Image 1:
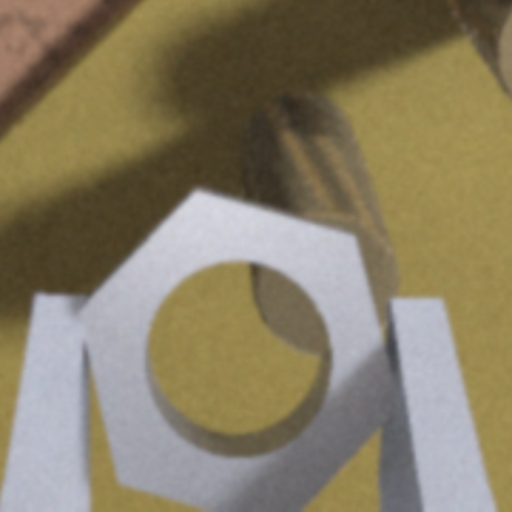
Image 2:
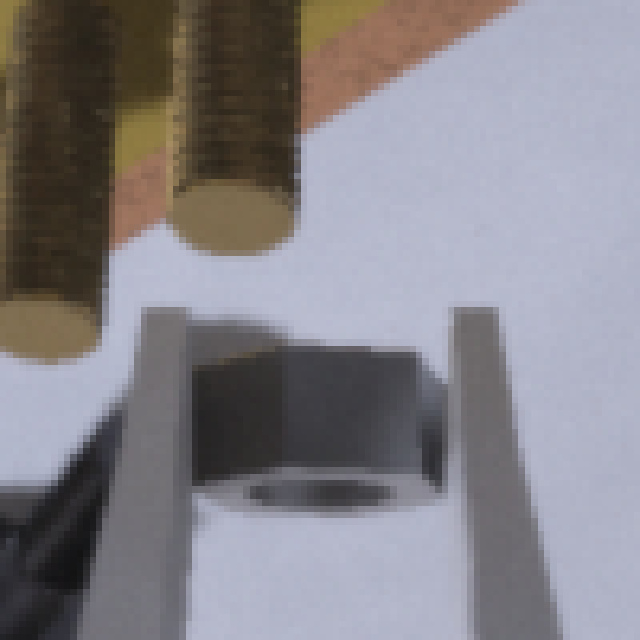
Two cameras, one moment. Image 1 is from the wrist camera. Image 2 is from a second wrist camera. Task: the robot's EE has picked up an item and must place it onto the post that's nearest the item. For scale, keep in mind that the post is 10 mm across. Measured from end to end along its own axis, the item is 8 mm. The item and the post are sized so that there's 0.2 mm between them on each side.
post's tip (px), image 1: (326, 287)
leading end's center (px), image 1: (234, 340)
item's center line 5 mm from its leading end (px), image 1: (236, 350)
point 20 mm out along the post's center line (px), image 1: (352, 416)
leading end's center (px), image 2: (320, 374)
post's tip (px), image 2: (232, 222)
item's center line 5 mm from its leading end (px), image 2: (320, 444)
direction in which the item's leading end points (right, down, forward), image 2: [0.00, -0.96, 0.28]
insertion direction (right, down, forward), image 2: [0.00, -0.85, 0.52]
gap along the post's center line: 1.21 cm
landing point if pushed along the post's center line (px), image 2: (320, 231)
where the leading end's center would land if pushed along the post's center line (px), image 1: (230, 269)
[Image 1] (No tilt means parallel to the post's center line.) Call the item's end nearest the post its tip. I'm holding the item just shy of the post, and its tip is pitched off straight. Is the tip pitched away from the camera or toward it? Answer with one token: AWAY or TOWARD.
AWAY
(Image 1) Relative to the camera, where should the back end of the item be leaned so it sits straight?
Away from the camera
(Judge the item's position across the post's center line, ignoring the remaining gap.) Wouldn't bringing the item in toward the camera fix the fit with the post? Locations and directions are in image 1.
No
